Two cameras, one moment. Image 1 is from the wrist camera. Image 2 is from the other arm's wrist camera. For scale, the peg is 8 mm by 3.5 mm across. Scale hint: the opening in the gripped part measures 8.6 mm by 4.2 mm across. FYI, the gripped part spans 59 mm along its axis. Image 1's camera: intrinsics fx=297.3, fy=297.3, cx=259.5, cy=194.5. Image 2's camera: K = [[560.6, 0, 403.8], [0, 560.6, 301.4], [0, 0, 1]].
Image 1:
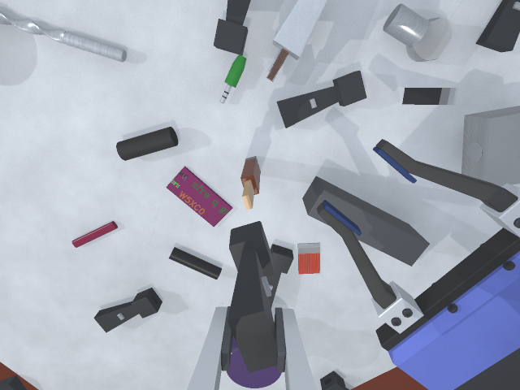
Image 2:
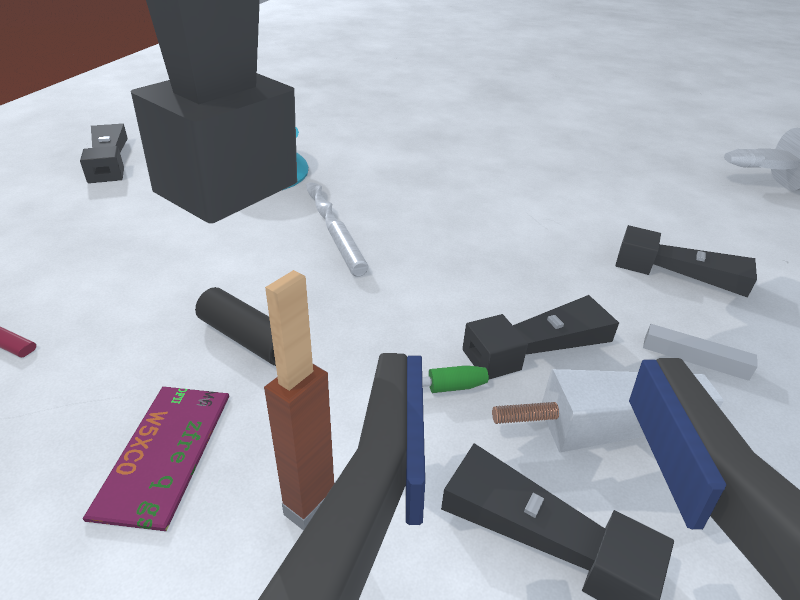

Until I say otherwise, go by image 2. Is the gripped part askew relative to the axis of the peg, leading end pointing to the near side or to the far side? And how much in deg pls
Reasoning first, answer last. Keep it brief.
Leading end at (227, 186)
20 mm back along its center line: (212, 62)
If it were straight, that would be at (206, 60)
The difference has a component of 2.1 px to the near side
At about 1.93 px/mm, that's 2.1 / 1.93 = 1.1 mm
Its rear end leans asin(1.1 / 20) = 3° that way, so its leading end points to the far side
=> far side, 3 degrees

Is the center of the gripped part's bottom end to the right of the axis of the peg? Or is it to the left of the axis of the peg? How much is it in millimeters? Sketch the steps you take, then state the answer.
Leading end at (227, 186), peg at (285, 281)
Gap along the axis ≈ 25.4 mm
Pushed straight on, it lands at (247, 306)
Its miss has a component of 41.2 px left
Scale that way ≈ 5.13 px/mm
Offset = 41.2 / 5.13 = 8.0 mm
=> left, 8.0 mm

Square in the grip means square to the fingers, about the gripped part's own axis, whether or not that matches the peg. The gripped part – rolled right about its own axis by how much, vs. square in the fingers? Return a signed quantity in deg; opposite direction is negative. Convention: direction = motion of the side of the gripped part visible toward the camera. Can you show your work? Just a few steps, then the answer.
Across its leading end, its midline runs from (179, 208) to (269, 168)
Square in the fingers, that would run from (169, 200) to (280, 175)
So it's rolled about 18° right
=> 18

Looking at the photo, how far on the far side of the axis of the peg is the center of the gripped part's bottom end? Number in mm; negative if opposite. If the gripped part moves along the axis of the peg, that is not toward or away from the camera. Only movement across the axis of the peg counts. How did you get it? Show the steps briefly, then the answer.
Image 2: leading end at (227, 186), peg at (285, 281)
Image 1: leading end at (251, 242), peg at (247, 202)
Let g be the gap along the axis, d the offset away from image 2's camera, and s the offset to the right in image 2
s ≈ -8.0 mm
In image 2 it looks 16.6 mm out along the axis: 0.81 g + 0.58 d + 0.02 s = 16.6
In image 1 it looks 4.7 mm across the axis (right is positive): -0.97 d + 0.23 s = 4.7
Solving: g = 25.5 mm, d = -6.7 mm
=> -6.7

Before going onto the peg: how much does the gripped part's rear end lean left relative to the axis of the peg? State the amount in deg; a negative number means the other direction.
-2

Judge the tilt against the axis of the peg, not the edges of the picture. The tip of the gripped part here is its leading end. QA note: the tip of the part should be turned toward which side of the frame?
Right
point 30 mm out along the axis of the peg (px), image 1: (243, 227)
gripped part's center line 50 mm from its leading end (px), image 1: (255, 319)
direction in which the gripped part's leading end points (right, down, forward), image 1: [-0.05, -0.32, 0.95]
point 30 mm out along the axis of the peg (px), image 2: (270, 141)
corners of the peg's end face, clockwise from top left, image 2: (265, 287), (293, 269), (305, 276), (277, 293)
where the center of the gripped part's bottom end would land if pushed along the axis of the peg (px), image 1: (253, 219)

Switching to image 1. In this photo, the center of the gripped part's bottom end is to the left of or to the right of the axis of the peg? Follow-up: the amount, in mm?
right, 4.4 mm

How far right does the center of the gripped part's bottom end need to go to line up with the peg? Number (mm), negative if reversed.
-4.4
